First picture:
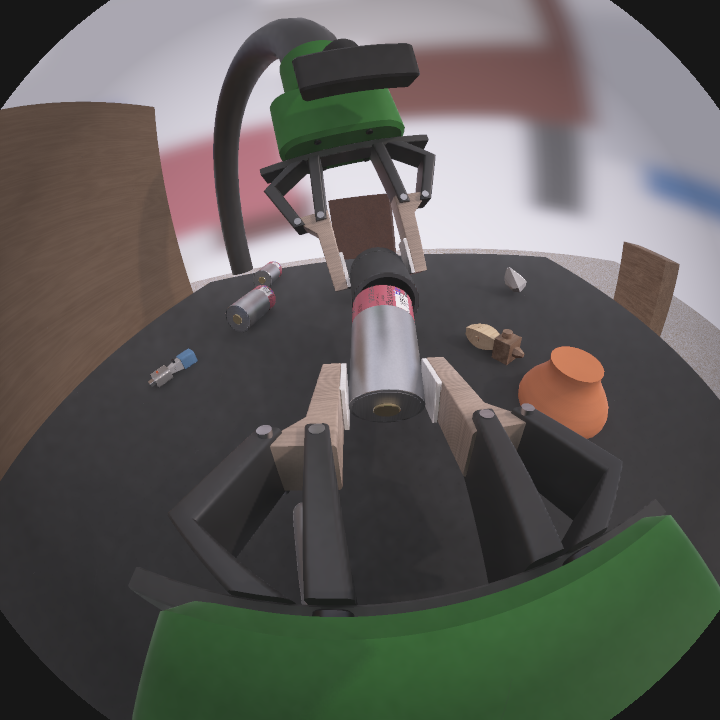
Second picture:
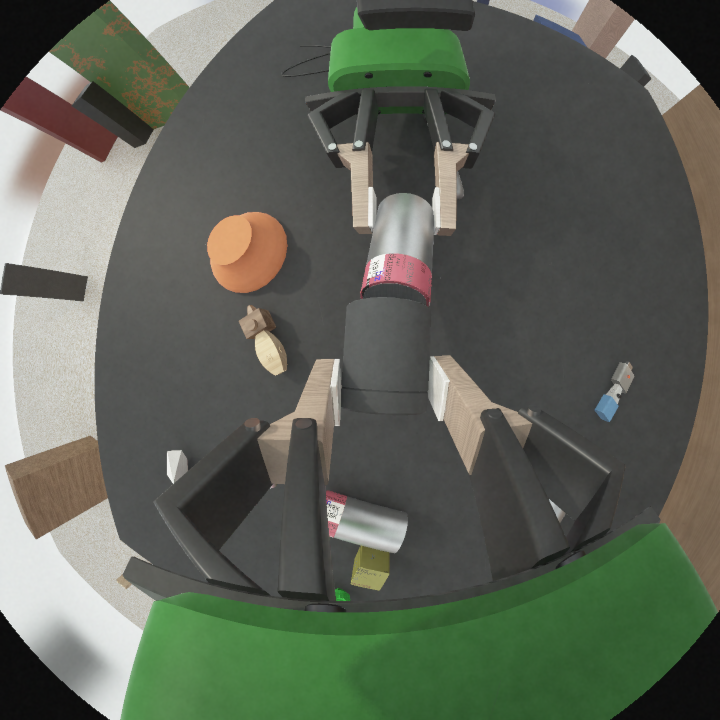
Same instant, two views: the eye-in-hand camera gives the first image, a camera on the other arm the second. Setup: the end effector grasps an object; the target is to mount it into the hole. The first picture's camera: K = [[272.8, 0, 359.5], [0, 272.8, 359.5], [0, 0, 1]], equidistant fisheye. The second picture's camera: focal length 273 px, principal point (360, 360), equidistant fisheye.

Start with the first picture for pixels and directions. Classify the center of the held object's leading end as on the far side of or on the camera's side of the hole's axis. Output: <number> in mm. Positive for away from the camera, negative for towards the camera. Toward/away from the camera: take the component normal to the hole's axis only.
-0.7
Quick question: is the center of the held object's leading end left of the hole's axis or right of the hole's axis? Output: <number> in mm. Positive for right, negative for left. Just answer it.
-2.6
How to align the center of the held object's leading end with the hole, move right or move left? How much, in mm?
Right, 2.6 mm
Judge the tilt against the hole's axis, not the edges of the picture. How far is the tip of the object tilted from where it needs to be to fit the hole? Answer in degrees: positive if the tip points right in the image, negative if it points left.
+7°
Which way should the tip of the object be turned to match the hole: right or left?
Left
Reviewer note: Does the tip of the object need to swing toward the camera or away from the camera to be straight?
The tip needs to swing 13° away from the camera.
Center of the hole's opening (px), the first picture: (386, 303)
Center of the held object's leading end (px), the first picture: (382, 307)
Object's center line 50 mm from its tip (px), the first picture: (386, 386)
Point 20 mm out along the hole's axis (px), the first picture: (391, 322)
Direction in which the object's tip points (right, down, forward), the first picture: [0.02, -0.82, 0.57]
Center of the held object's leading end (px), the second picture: (394, 301)
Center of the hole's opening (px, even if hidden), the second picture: (388, 309)
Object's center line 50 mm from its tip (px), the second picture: (404, 226)
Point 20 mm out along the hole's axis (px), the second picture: (390, 269)
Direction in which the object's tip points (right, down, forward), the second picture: [-0.17, 0.94, -0.29]
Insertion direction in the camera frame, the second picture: [-0.06, 1.00, -0.06]
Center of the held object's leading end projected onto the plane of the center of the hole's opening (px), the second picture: (394, 309)
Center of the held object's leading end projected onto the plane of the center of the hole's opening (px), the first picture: (381, 303)
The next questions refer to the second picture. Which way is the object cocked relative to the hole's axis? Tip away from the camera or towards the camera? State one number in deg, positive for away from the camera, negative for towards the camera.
-14
